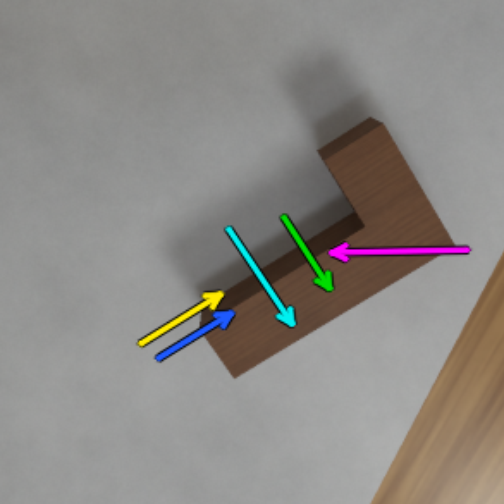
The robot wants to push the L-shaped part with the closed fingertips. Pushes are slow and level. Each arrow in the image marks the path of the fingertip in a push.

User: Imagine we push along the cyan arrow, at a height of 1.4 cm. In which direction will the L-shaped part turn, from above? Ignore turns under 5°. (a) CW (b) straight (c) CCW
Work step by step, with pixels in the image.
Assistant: The push goes from (228, 228) to (292, 323).
In the image, it goes mostly down.
The center of mass is at (332, 253).
The push's line passes left of the center of mass.
Pushing down, left of the center of mass, turns it counterclockwise.
Answer: c
